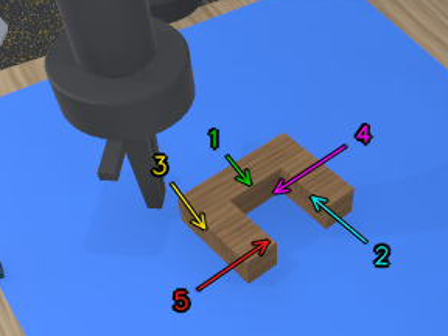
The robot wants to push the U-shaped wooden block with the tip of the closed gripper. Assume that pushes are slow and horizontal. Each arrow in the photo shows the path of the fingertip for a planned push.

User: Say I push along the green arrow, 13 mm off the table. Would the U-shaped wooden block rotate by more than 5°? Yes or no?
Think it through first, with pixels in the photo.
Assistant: The push goes from [227, 156] to [249, 183].
In the photo, it goes mostly down.
The center of mass is at [261, 200].
The push's line passes through the center of mass.
Pushing down, through the center of mass, slides it with almost no turn.
Answer: No
